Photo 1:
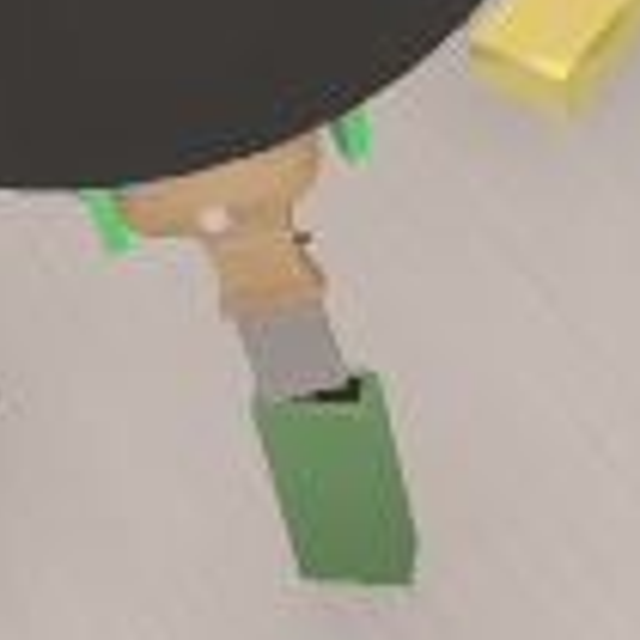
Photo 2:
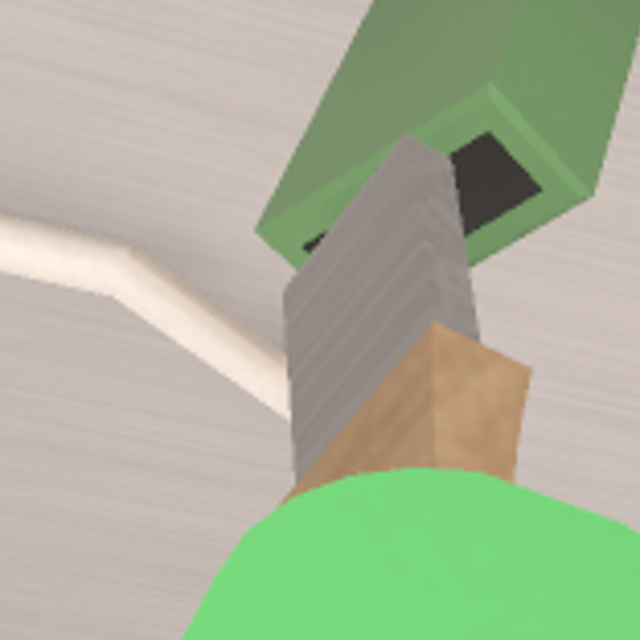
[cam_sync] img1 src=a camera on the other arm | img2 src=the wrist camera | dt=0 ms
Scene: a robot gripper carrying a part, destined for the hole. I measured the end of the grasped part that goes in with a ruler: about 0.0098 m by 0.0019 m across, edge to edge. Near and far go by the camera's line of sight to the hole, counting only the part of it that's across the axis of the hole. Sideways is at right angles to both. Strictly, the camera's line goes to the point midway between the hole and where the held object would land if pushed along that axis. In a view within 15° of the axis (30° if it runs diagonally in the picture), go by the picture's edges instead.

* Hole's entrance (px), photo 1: (314, 388)
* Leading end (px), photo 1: (306, 388)
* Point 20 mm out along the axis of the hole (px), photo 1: (287, 288)
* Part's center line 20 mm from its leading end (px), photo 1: (257, 256)
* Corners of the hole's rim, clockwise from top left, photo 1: (270, 373), (363, 378), (358, 403), (264, 397)
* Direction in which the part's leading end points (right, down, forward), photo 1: [0.22, 0.86, 0.47]
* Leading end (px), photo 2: (364, 221)
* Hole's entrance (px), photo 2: (421, 218)
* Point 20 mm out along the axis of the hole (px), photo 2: (300, 518)
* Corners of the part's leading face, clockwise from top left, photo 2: (404, 132), (446, 155), (327, 304), (286, 285)
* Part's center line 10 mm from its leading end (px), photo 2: (382, 380)
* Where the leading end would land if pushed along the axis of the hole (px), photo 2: (383, 180)
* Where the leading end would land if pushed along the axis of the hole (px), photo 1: (310, 404)
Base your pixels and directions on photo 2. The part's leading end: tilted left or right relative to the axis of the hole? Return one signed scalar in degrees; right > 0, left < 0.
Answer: -16
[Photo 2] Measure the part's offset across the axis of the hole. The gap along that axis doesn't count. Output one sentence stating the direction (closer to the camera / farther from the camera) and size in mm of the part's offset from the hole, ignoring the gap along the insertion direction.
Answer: The part is 1.0 mm closer to the camera.
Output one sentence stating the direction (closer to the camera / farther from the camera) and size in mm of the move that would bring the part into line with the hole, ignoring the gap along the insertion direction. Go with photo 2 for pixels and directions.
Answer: Move it 1.0 mm farther from the camera.
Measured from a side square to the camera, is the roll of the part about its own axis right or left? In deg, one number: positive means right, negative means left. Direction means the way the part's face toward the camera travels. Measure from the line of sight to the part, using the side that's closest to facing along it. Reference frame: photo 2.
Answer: 34
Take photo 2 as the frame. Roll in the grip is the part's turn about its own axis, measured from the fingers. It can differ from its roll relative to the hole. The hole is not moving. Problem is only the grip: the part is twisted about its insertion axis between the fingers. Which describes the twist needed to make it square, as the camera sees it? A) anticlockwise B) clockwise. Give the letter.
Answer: A
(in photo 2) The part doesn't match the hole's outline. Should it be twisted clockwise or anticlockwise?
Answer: clockwise
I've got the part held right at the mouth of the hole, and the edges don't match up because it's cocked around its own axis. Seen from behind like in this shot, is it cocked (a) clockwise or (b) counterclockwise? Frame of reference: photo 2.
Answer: b
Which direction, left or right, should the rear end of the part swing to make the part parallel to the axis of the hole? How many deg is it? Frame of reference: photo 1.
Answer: 4 degrees right
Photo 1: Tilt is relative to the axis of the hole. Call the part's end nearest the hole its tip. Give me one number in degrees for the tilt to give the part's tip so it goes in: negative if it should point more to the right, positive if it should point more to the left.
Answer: +4°
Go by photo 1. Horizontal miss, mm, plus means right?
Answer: -0.9 mm
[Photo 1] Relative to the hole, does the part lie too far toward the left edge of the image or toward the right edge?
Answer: It lies too far toward the left edge.
